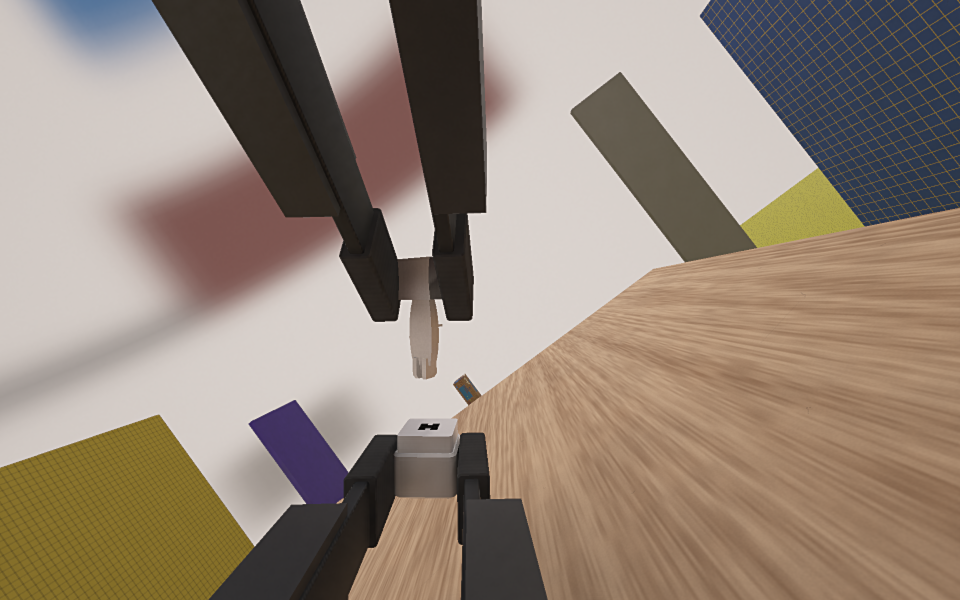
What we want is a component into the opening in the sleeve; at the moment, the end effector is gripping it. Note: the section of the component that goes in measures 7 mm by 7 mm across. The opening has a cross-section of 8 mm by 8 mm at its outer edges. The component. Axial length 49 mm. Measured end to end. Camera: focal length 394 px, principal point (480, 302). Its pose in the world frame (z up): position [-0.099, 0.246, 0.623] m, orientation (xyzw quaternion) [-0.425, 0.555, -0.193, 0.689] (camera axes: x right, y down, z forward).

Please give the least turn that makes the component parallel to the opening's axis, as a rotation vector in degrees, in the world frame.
[0, 0, 0]
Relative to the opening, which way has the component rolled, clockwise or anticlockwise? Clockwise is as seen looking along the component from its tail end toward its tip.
clockwise
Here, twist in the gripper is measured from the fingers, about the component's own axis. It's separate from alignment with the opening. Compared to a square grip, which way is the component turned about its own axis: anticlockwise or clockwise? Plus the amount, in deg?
Hard to tell from this view: probably between 49 deg clockwise and 21 deg clockwise. I'd look again from closer, or from another side.
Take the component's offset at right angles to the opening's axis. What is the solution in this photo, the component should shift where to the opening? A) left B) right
B
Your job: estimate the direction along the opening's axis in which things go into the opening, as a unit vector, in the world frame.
[-0.18, 0.56, -0.81]
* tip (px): (424, 377)
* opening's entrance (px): (429, 426)
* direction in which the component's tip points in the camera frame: [0.02, 1.00, 0.02]
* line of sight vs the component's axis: 78 deg
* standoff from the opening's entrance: 0.0202 m
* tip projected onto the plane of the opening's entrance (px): (425, 426)
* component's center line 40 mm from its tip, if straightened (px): (423, 280)
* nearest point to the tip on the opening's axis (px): (428, 377)
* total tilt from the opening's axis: 0 deg
